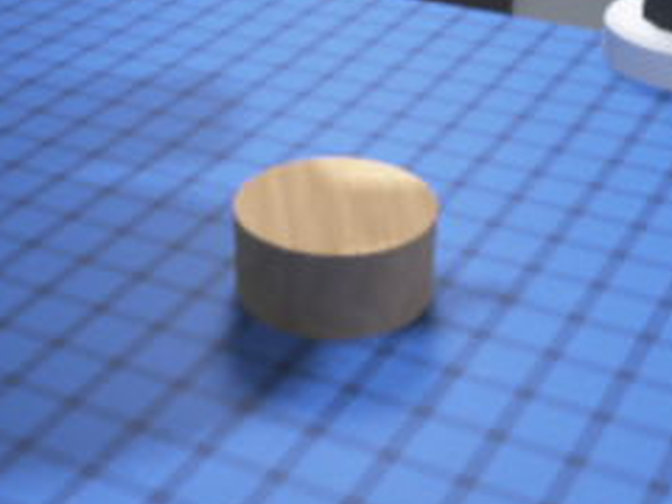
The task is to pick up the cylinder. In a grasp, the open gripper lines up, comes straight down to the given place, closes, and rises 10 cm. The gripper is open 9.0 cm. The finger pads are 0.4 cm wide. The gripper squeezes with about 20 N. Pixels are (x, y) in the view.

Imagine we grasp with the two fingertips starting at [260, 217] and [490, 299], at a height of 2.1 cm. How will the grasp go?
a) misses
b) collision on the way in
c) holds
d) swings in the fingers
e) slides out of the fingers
b
